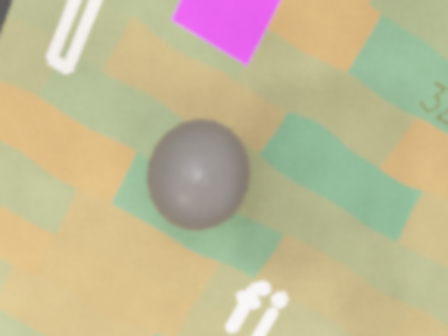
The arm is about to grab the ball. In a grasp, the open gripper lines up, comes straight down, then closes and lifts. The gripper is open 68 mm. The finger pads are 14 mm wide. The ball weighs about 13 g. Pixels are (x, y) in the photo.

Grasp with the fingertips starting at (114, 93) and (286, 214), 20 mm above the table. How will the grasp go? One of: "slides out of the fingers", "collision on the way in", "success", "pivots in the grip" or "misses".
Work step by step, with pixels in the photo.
Way in: clear.
The fingers overlap it by 14 mm from their tips.
Width at the pads: 33 mm
Once gripped, the pads press on it about 15° from head-on.
Weight: about 13 g
Center of mass: (198, 176), 6 mm horizontally from the middle of where it's gripped
The pads can hold that.
Answer: success
